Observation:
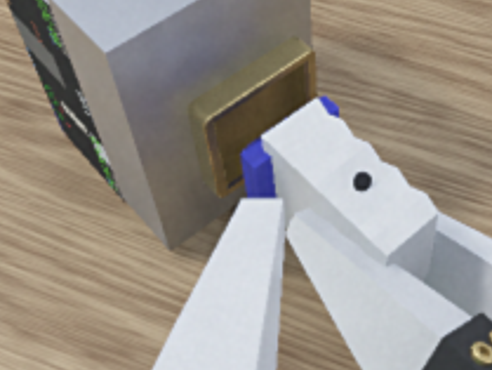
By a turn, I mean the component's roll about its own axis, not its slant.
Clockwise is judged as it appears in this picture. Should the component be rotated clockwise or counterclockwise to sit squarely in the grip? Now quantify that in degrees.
Clockwise, 30.6 degrees
